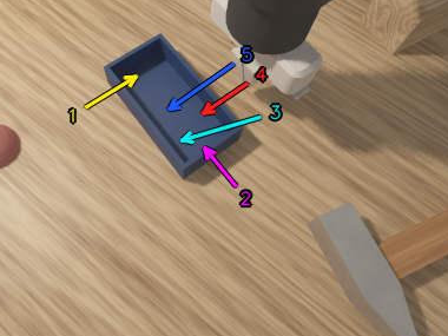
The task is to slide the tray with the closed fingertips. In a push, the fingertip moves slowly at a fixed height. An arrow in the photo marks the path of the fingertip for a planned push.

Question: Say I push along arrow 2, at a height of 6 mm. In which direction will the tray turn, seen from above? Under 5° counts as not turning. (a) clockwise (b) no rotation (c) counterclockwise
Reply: b
